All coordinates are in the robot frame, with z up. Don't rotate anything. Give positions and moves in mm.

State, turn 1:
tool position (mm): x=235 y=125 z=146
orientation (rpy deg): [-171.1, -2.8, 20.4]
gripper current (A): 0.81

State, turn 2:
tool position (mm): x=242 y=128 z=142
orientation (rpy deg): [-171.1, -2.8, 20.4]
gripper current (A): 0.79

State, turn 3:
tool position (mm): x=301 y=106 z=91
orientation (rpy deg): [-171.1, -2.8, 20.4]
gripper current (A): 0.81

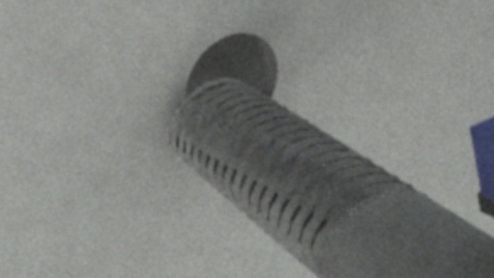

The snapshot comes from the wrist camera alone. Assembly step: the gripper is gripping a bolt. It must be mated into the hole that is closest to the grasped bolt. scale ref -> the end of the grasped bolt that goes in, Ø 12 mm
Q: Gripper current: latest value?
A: 0.81 A
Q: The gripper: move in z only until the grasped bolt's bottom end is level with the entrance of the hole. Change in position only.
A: x=0 y=0 z=-2
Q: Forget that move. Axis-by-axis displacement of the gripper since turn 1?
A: x=66 y=-19 z=-55
